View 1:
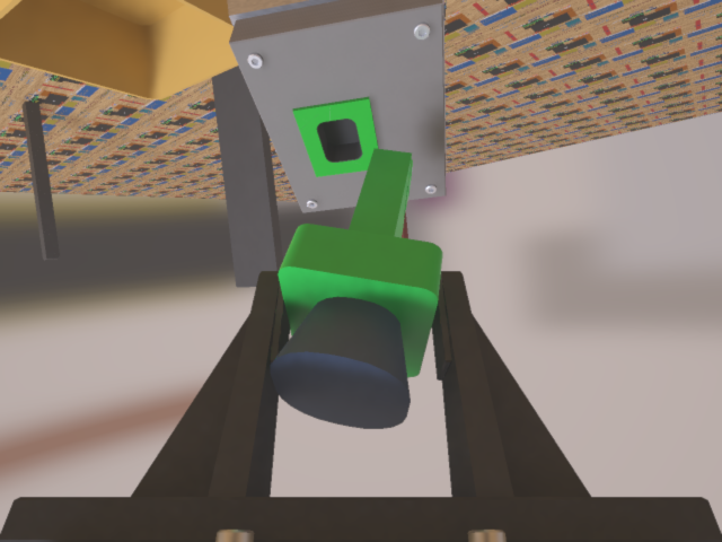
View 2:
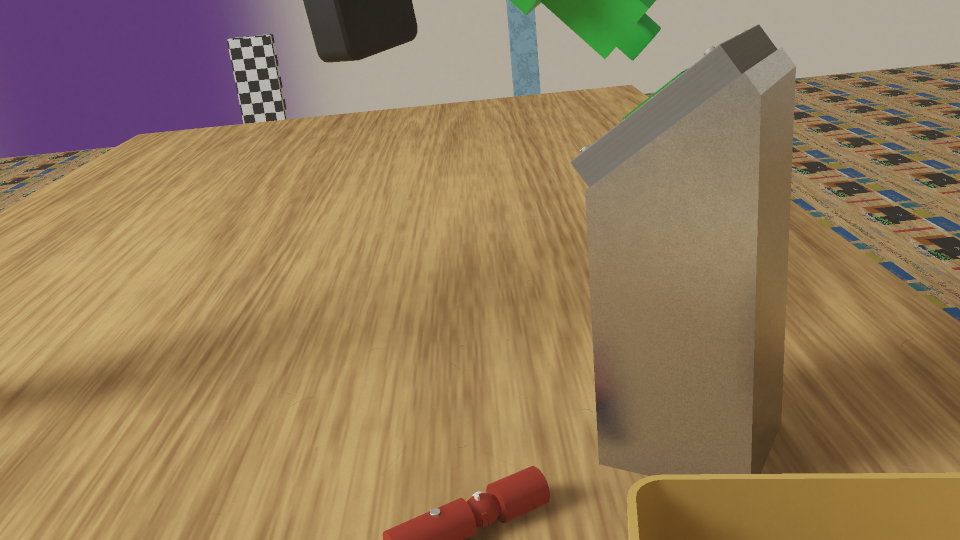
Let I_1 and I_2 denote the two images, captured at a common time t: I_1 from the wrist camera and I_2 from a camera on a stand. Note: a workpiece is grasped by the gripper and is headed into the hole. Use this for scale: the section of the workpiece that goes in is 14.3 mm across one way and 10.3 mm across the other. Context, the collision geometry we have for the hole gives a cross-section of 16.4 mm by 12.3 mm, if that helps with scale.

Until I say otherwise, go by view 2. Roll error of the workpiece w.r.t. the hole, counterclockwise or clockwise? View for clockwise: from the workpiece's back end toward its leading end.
Clockwise
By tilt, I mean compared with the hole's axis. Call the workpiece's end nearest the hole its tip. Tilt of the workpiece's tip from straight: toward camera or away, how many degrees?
Away, 7°
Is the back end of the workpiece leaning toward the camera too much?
Yes
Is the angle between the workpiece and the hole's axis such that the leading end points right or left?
Right
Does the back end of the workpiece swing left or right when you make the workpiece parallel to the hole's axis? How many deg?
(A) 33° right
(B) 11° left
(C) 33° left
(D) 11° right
D
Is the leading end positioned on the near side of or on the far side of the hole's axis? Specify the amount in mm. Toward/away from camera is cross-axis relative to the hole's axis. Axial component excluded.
Far side, 15.9 mm
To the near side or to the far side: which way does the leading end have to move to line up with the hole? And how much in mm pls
Near side, 15.9 mm
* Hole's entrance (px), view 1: (340, 141)
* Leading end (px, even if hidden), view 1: (394, 174)
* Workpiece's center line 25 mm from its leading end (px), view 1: (379, 233)
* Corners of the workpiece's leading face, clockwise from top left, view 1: (379, 152), (413, 156), (408, 194), (377, 190)
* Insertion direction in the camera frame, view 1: [0.00, -0.83, 0.55]
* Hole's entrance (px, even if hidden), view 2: (661, 90)
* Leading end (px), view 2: (647, 44)
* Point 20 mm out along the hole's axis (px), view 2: (629, 46)
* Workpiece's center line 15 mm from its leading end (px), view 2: (618, 18)
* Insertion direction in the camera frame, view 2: [0.59, 0.81, -0.01]
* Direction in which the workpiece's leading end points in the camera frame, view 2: [0.75, 0.66, 0.05]
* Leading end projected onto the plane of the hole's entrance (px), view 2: (674, 82)
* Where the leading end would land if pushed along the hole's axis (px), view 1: (391, 134)
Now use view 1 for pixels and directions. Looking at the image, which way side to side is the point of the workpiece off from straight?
Right
